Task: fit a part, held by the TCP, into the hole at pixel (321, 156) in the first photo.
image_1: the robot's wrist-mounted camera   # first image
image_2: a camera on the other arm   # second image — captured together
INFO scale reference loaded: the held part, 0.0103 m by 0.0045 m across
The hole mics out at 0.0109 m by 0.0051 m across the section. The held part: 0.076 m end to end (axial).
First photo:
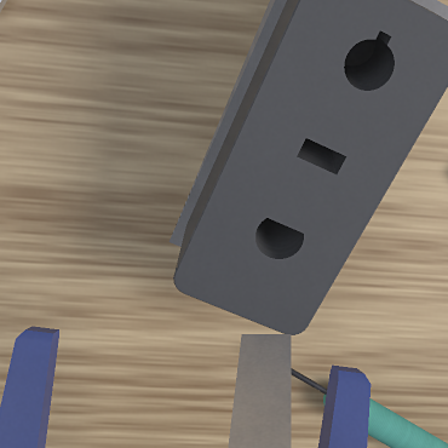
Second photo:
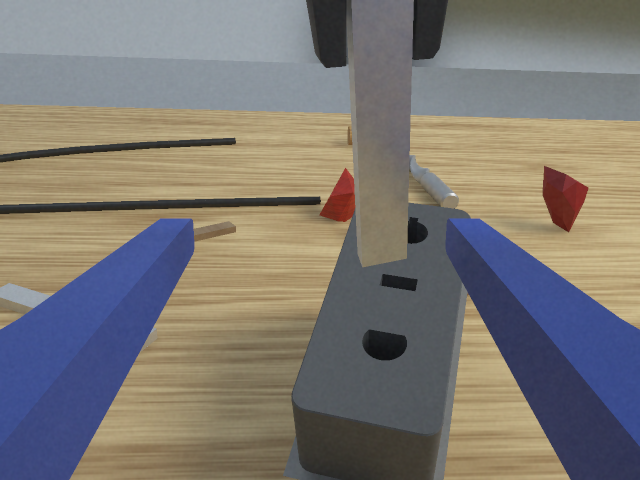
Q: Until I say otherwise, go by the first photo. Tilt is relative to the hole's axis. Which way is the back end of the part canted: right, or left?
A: It's canted left.
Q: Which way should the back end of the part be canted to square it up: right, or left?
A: It should be canted right.
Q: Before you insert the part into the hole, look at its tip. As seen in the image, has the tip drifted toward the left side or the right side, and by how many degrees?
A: The right side, 2 degrees
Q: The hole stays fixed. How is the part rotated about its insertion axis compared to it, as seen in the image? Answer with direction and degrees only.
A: counterclockwise 26 degrees
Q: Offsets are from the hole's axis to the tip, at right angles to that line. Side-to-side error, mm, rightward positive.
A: -16.3 mm
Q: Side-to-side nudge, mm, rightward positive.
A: 16.3 mm
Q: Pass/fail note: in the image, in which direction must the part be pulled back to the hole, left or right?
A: Right
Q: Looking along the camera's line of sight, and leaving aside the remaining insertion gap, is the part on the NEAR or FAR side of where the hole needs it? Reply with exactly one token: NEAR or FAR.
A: FAR
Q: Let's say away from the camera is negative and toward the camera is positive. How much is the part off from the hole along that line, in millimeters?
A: -25.7 mm
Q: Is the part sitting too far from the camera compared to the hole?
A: Yes
